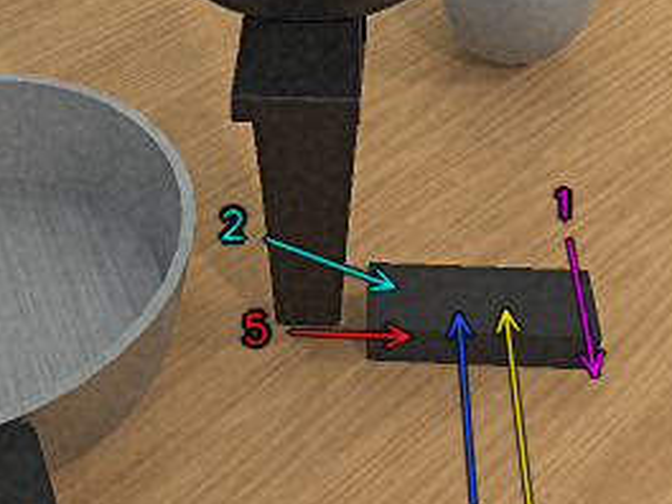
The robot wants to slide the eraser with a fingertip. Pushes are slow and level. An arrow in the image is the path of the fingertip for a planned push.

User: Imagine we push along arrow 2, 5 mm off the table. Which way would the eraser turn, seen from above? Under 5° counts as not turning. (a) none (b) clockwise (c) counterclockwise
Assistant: a
